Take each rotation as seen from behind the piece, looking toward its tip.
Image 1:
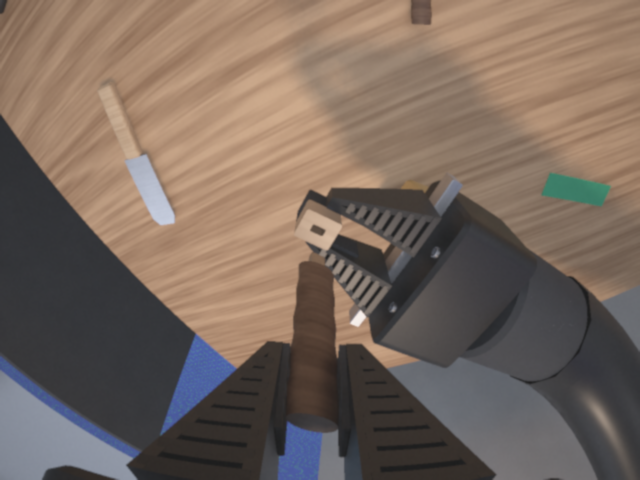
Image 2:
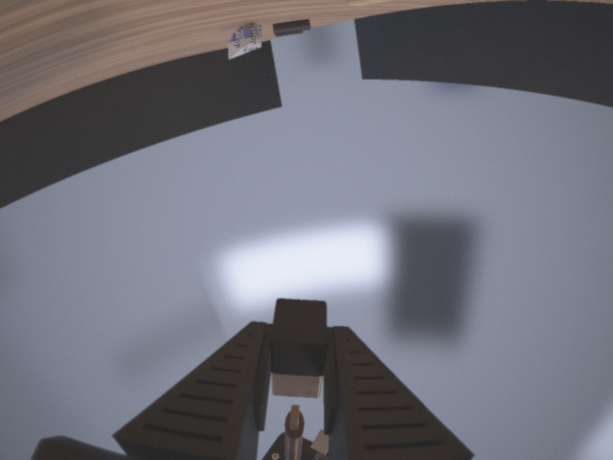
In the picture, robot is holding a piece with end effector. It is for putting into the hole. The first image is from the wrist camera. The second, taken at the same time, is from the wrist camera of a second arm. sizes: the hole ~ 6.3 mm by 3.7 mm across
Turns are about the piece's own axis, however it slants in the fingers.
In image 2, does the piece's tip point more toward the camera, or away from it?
Toward

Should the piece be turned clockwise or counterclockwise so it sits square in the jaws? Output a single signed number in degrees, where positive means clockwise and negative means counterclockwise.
-26
